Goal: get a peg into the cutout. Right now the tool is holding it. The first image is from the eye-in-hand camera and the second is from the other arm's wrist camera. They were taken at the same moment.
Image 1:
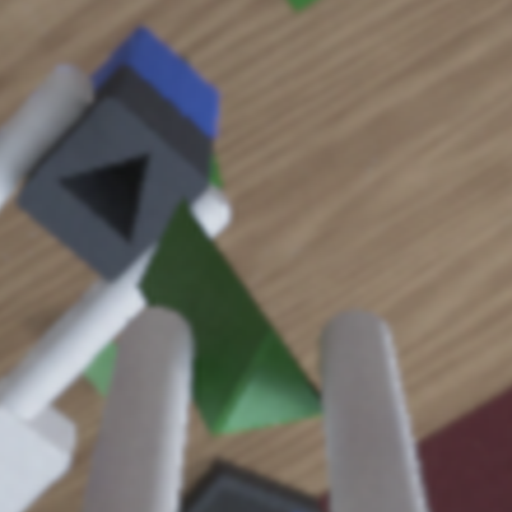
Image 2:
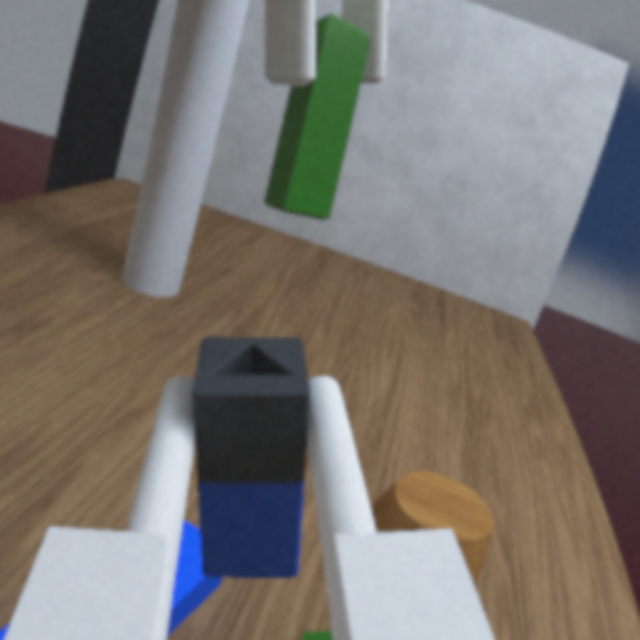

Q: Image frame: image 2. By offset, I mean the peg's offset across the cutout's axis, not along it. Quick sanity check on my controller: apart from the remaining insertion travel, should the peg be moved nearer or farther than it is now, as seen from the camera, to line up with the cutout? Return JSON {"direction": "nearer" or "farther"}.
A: {"direction": "nearer"}
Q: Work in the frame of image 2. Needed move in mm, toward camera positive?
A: 13 mm
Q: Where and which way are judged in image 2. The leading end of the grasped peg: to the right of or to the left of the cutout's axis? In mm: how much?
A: 9 mm right
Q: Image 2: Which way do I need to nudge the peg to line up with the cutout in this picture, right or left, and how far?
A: Left, 9 mm
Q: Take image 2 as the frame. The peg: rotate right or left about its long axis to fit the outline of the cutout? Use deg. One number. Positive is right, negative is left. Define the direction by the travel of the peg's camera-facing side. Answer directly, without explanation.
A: -44
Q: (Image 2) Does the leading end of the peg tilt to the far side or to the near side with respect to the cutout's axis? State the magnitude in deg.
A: 12° to the near side
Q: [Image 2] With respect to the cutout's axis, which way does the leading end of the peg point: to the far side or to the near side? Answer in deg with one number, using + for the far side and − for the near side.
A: -12
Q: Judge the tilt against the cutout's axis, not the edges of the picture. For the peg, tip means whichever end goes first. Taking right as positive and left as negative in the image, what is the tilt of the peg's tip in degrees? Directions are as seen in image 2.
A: -12°
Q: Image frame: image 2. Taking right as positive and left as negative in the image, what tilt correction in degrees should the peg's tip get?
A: 12°
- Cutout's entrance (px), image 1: (110, 193)
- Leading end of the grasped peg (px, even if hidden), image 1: (183, 249)
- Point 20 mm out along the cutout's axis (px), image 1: (96, 236)
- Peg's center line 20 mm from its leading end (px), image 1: (218, 305)
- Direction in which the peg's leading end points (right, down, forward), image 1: [-0.30, -0.33, 0.89]
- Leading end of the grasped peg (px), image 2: (291, 213)
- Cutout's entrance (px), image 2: (251, 363)
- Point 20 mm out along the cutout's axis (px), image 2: (251, 281)
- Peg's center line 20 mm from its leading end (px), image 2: (311, 128)
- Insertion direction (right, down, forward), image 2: [0.00, 0.93, 0.38]
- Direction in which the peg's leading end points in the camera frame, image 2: [-0.22, 0.96, 0.17]
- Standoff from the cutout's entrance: 32 mm
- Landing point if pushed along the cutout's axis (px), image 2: (288, 339)
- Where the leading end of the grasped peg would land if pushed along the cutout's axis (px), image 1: (194, 177)
